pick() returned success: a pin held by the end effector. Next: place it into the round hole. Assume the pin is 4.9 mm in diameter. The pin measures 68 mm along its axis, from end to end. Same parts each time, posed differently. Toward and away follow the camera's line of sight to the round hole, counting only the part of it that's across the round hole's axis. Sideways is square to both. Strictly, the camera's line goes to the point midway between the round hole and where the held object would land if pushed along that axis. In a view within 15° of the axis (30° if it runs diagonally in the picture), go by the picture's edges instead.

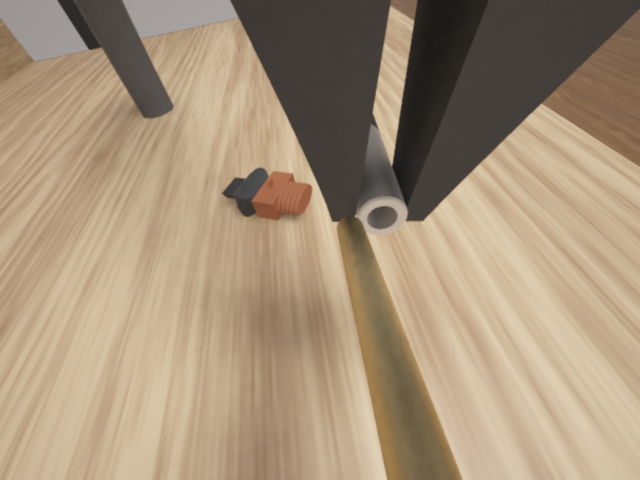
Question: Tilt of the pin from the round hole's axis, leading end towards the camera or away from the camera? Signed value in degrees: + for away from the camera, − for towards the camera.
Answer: 14.0
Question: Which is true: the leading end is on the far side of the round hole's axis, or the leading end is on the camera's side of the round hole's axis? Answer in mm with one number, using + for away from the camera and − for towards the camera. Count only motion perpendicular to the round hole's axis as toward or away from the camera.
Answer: -3.2
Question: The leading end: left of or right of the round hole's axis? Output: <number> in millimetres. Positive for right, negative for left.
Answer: -6.2
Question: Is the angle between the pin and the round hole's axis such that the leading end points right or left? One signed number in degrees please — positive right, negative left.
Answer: -5.8
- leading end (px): [350, 228]
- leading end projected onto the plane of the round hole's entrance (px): [348, 211]
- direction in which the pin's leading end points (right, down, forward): [-0.03, -0.48, 0.88]
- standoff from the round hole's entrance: 4.8 mm

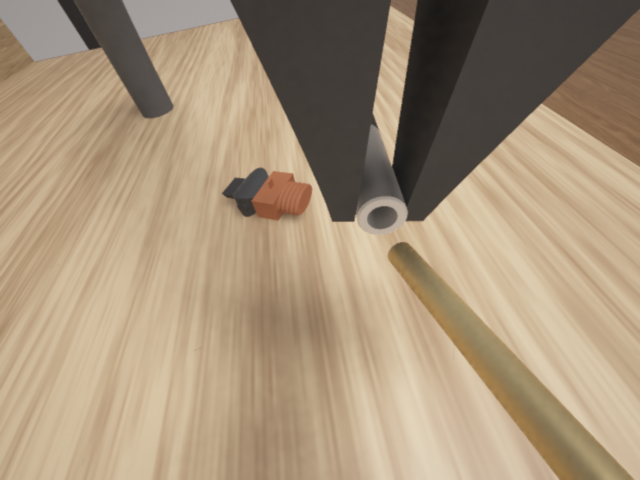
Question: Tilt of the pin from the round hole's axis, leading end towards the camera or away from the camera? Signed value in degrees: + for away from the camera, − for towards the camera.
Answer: 6.4
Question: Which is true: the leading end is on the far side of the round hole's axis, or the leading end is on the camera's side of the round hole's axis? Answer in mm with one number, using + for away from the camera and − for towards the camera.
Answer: 3.9
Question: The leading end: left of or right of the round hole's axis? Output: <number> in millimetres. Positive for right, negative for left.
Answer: 1.5
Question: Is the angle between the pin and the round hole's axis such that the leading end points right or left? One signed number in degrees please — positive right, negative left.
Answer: -17.6
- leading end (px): [399, 252]
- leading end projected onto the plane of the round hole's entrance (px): [393, 230]
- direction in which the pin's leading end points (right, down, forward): [-0.24, -0.51, 0.83]
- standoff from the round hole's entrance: 6.3 mm

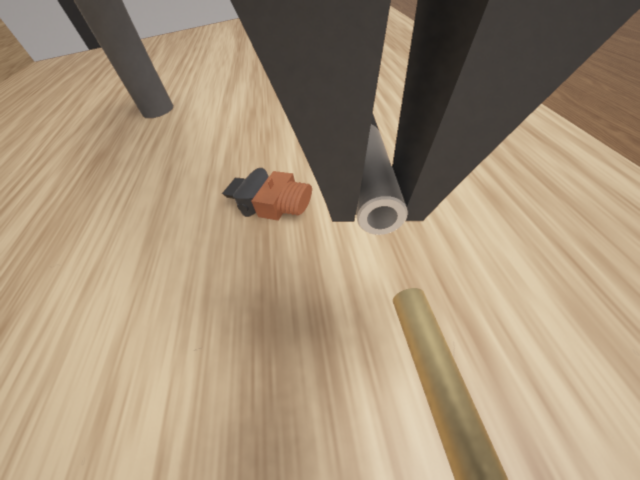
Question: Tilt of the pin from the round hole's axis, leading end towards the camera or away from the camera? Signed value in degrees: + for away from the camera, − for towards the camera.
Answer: -2.6
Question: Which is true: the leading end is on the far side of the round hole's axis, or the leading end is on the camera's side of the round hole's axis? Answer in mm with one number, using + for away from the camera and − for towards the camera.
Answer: 0.9
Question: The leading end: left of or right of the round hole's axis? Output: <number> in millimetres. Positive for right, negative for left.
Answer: 0.9
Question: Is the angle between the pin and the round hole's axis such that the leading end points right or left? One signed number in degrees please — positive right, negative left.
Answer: -6.1
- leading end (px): [408, 297]
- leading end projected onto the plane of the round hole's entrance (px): [387, 220]
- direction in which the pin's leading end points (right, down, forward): [-0.11, -0.69, 0.71]
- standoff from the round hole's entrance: 18.1 mm

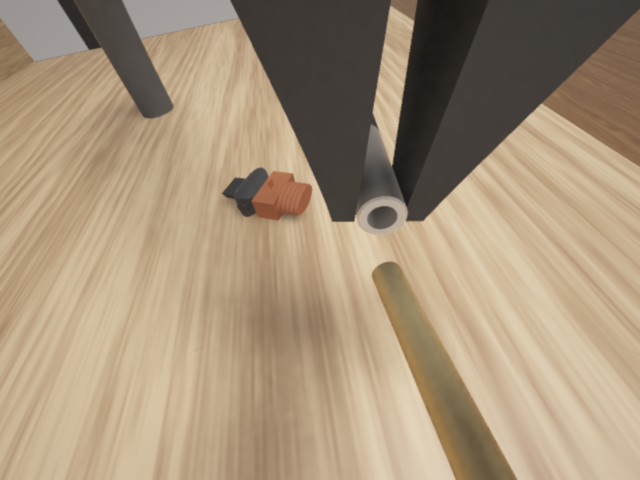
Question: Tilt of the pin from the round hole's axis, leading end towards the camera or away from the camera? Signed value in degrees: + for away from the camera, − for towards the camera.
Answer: 5.0
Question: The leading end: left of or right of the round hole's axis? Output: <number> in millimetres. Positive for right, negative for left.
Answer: -1.5
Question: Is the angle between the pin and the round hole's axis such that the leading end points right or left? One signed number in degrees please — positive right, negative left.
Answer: -10.1
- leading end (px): [386, 272]
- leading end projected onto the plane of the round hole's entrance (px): [374, 218]
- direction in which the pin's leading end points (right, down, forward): [-0.13, -0.58, 0.80]
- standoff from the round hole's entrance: 13.6 mm

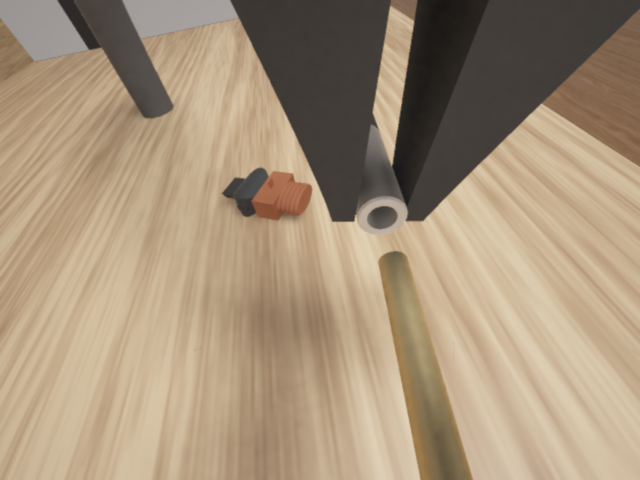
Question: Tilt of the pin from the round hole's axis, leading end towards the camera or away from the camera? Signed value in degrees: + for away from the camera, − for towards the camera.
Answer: 0.0
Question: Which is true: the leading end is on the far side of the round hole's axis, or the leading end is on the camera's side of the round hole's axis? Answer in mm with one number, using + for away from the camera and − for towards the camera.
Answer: 0.0
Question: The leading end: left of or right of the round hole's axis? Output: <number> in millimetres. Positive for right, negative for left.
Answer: 0.0
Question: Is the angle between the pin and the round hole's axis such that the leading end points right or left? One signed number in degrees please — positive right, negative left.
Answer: 0.0
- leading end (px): [392, 261]
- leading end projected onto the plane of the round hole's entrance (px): [382, 218]
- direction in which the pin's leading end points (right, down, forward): [0.01, -0.69, 0.72]
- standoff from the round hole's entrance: 11.2 mm

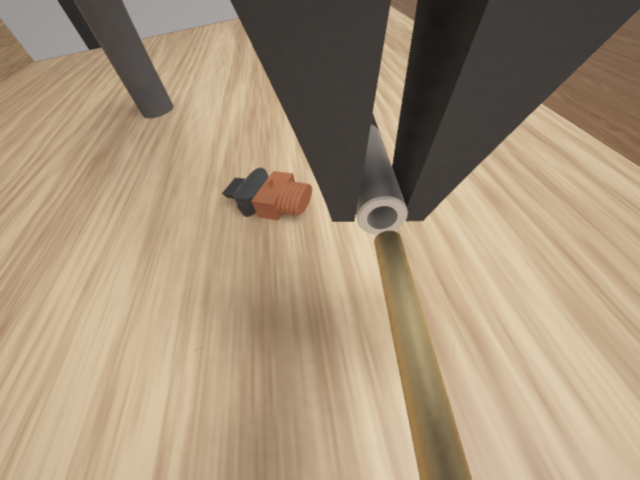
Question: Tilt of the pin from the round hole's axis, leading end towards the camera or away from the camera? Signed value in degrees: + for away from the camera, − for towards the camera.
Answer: -0.2
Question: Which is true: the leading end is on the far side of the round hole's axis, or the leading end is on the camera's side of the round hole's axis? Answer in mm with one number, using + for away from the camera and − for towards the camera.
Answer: -0.1
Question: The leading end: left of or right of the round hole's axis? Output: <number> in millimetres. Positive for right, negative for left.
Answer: 0.0
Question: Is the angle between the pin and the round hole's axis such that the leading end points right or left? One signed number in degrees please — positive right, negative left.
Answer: 0.1
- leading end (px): [387, 240]
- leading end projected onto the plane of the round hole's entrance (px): [382, 217]
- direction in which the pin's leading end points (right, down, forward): [0.01, -0.69, 0.72]
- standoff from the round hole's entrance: 6.3 mm

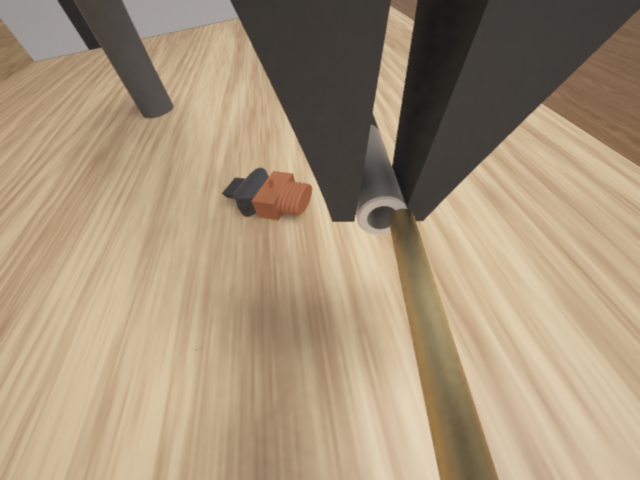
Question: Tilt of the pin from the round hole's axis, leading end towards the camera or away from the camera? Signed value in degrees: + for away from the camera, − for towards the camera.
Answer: 5.4
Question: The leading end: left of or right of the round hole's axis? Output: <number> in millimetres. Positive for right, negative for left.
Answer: 3.4
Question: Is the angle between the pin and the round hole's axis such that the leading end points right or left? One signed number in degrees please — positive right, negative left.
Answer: 2.0
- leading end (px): [401, 218]
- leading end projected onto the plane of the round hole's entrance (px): [400, 216]
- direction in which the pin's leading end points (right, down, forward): [0.07, -0.63, 0.77]
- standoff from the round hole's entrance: 0.6 mm

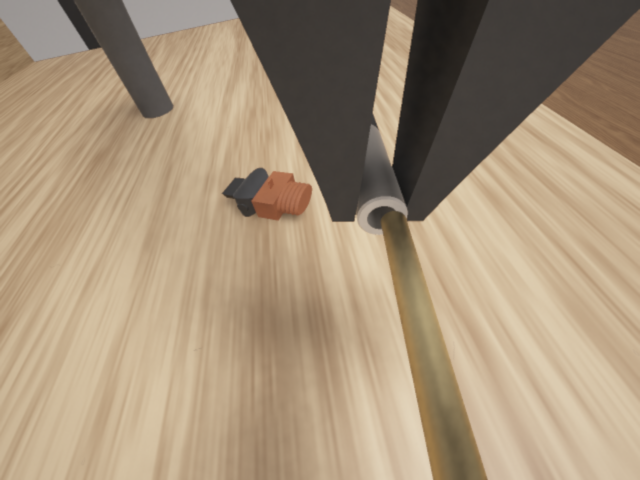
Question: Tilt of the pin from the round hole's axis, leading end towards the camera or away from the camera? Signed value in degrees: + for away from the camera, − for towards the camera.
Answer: 1.9
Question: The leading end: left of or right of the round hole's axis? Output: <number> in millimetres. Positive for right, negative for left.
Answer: 1.9
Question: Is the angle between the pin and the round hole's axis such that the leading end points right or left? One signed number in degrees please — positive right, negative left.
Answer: 1.0
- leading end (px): [393, 220]
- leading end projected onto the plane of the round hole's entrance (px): [392, 217]
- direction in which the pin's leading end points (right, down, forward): [0.03, -0.67, 0.74]
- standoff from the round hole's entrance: 0.9 mm
